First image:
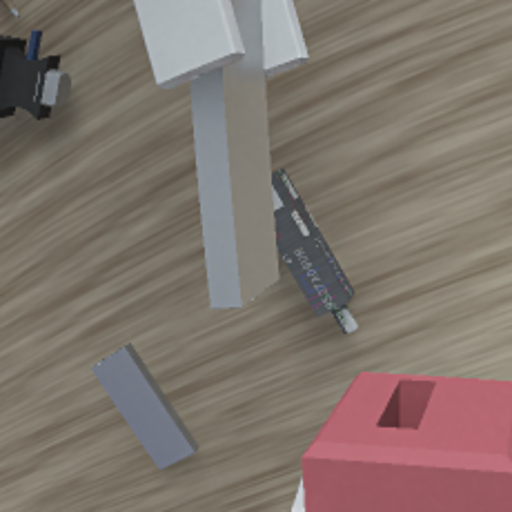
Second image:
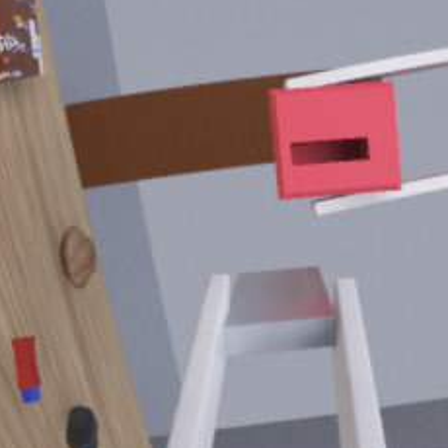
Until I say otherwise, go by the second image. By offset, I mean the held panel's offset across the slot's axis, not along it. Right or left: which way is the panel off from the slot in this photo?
It's off to the left.

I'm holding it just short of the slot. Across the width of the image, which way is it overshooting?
To the left.

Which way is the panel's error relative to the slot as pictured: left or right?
Left

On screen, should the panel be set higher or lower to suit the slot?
higher

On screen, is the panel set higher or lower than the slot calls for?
lower

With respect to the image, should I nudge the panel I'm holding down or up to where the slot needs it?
up

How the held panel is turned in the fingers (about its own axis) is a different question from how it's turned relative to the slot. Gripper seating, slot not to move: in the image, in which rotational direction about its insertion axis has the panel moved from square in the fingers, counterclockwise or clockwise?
Counterclockwise

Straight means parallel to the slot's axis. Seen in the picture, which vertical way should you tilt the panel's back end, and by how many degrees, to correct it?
Up, 2°
